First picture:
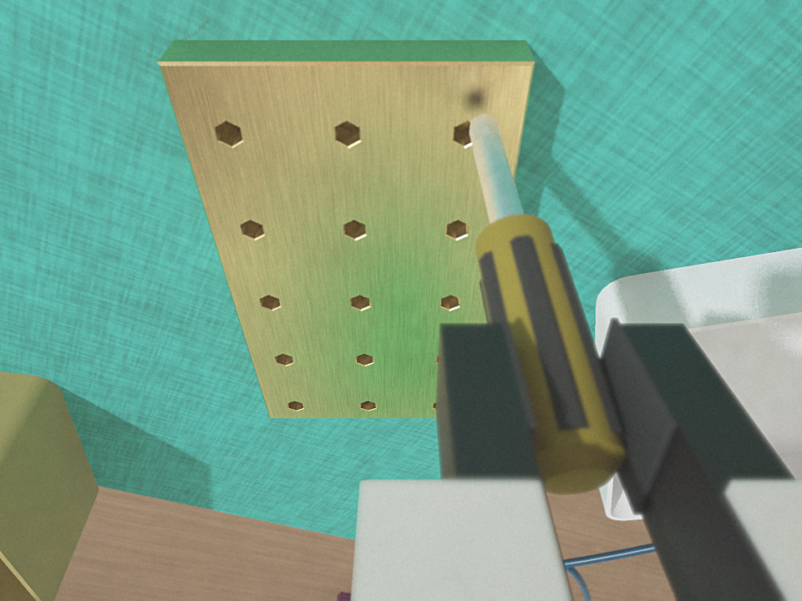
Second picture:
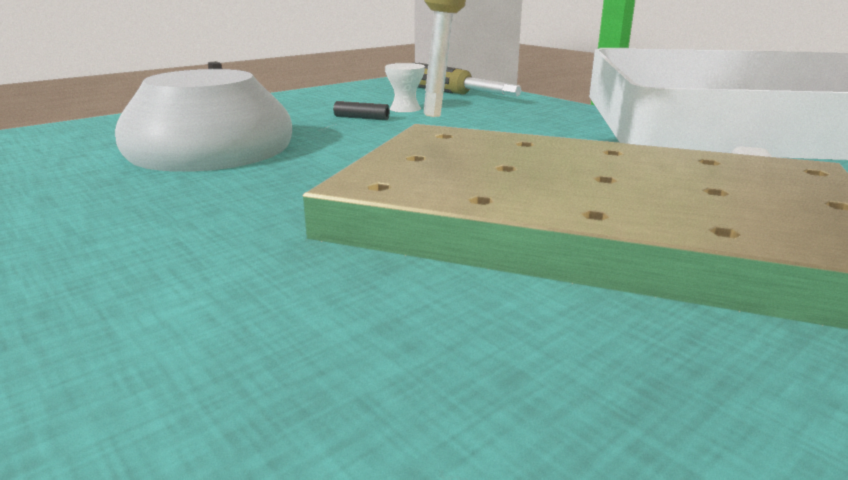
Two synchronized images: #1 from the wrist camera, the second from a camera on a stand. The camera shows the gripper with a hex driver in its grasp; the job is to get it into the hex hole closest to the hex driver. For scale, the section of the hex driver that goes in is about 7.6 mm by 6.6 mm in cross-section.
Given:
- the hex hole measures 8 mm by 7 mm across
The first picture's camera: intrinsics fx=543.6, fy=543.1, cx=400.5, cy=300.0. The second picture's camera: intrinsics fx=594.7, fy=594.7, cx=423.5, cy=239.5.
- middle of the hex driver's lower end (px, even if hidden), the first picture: (482, 125)
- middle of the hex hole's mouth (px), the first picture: (465, 134)
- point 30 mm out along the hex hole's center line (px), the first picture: (476, 194)
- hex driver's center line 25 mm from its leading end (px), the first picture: (497, 184)
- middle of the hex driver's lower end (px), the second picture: (431, 115)
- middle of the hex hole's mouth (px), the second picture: (444, 136)
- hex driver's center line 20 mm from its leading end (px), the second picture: (437, 67)
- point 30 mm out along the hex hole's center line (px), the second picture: (445, 63)
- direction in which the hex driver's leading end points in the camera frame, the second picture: [-0.11, 0.91, 0.40]
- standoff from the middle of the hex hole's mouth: 7.8 mm
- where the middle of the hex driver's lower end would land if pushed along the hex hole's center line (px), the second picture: (431, 132)
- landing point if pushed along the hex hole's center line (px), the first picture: (479, 111)
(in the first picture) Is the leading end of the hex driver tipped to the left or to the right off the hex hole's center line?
left
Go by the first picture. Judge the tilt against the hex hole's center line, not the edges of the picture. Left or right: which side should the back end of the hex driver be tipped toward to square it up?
Left
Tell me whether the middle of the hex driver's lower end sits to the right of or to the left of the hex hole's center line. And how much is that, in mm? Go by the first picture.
right, 4.8 mm
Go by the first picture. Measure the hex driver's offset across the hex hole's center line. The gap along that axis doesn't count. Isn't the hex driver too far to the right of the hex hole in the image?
Yes
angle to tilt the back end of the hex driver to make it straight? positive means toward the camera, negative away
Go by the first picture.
+6°
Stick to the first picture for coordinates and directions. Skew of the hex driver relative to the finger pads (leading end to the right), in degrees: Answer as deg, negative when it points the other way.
-3
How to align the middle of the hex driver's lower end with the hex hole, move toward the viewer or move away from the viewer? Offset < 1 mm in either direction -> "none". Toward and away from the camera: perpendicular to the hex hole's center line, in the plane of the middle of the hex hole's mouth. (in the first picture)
away
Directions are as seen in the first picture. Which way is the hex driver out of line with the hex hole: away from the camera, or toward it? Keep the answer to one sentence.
It is out of line toward the camera.
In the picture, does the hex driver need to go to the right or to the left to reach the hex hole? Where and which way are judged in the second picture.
It needs to go to the right.
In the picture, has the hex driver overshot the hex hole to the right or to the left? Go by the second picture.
It has overshot to the left.
